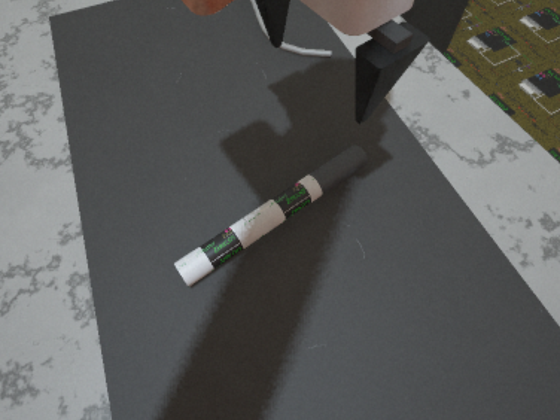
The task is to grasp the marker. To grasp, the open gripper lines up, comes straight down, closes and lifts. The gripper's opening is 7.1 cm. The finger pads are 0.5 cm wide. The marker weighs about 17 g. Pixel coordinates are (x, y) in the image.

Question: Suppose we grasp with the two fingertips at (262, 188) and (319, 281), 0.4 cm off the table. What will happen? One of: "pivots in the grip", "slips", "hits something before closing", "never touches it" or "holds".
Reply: holds
